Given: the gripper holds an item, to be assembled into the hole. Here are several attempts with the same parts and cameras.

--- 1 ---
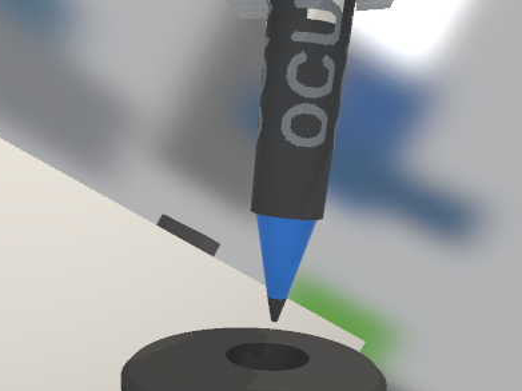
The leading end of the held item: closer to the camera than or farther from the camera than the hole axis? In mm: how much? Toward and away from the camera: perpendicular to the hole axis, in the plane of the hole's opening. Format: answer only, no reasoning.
farther, 6.4 mm

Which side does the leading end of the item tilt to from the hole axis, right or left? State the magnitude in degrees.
left, 3°
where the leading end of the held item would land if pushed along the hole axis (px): (272,347)

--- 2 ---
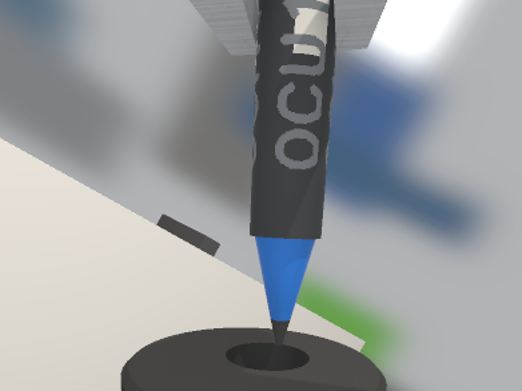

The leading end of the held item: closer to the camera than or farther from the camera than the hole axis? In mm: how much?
farther, 4.3 mm

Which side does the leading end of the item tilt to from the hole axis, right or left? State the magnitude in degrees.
0°
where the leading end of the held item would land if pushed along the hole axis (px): (278,350)

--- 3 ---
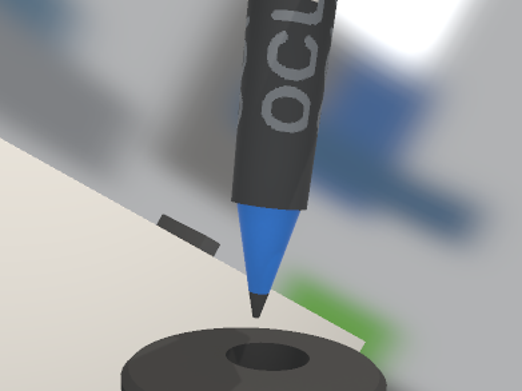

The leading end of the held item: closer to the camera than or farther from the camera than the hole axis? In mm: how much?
farther, 2.5 mm

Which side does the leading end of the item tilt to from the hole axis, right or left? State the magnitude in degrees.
left, 4°
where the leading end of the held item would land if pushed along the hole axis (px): (254,351)

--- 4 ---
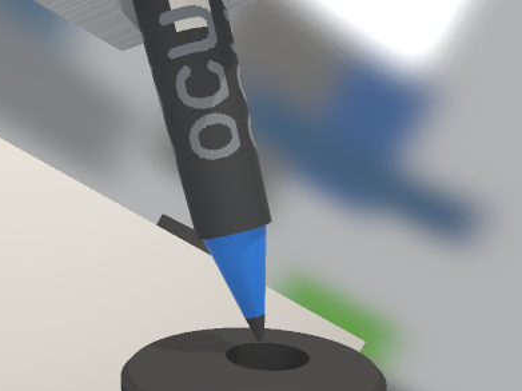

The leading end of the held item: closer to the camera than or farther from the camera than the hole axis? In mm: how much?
closer, 0.4 mm

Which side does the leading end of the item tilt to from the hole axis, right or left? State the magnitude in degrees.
right, 15°
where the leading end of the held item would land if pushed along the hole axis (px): (259,355)

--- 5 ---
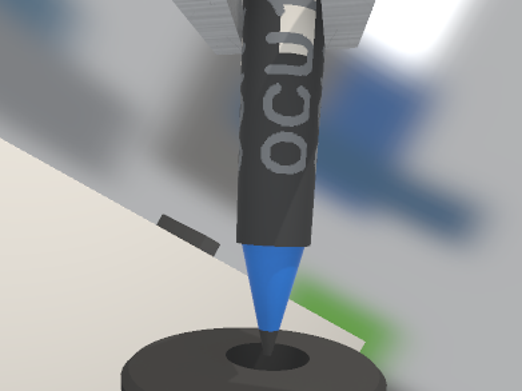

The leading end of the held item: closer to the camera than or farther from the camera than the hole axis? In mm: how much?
0.0 mm

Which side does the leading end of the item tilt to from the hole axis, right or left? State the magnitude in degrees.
0°
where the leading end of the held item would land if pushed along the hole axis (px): (267,355)
